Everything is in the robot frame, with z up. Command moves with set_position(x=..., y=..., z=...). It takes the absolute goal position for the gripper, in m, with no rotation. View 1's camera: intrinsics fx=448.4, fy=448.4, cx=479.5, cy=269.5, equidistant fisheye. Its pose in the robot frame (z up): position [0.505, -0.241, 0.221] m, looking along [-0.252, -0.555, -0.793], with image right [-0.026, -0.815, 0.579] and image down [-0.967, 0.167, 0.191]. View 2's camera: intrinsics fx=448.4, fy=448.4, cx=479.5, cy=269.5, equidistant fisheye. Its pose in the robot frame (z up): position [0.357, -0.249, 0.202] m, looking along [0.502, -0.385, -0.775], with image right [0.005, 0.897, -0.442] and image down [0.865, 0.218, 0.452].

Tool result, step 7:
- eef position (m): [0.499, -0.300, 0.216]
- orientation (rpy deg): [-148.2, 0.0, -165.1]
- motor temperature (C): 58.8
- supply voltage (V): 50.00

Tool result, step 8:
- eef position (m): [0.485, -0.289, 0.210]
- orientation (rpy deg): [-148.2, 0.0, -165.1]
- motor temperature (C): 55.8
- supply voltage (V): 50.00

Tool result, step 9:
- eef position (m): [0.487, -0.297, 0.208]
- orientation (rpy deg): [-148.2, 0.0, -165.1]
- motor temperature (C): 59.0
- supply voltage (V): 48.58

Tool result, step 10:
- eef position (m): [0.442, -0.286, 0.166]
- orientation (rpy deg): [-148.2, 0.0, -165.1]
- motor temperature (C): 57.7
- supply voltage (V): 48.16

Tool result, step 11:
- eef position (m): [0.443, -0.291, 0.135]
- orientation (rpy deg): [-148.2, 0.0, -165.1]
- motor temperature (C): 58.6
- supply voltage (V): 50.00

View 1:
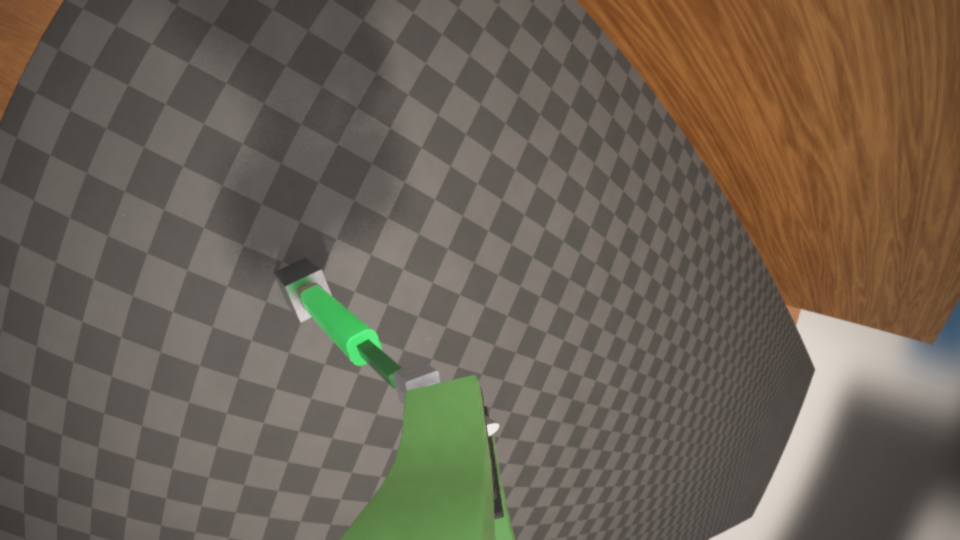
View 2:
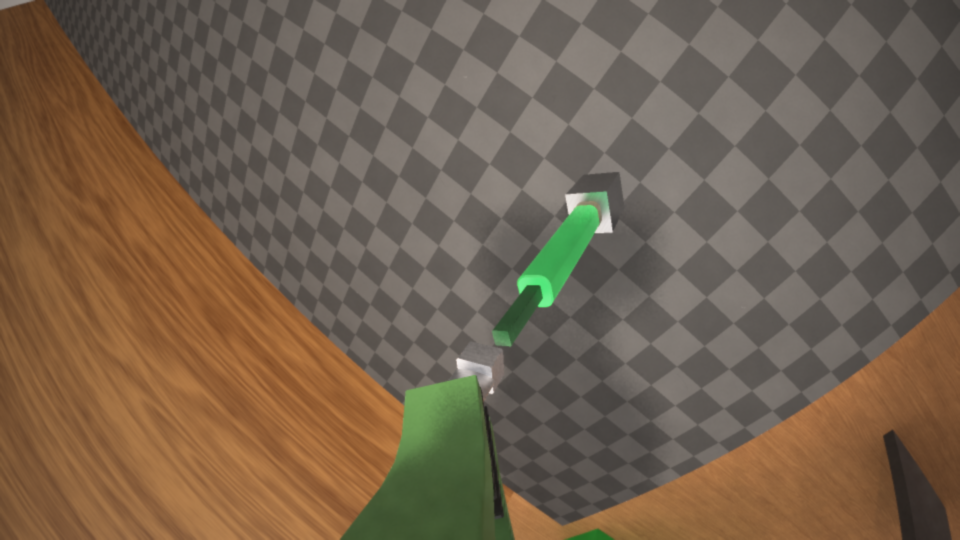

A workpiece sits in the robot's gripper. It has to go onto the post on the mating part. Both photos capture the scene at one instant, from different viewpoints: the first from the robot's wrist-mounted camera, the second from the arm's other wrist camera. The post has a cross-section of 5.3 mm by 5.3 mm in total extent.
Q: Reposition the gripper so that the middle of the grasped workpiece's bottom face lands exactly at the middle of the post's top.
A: set_position(x=0.441, y=-0.290, z=0.127)
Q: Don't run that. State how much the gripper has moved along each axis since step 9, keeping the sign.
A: [-0.044, 0.006, -0.073]
